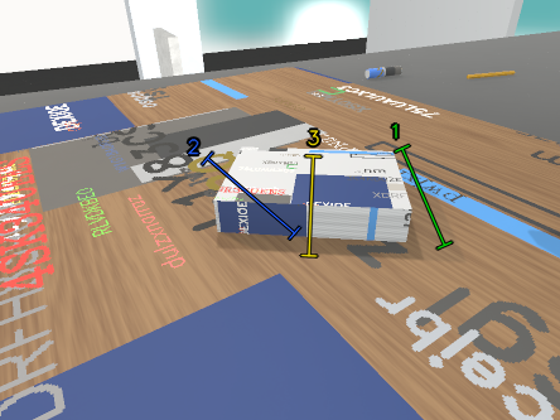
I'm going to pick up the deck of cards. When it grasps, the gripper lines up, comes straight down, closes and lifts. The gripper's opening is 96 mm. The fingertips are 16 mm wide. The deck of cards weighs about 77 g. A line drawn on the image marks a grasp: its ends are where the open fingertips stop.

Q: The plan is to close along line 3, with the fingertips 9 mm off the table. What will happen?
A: It's held firmly, and lifts cleanly.
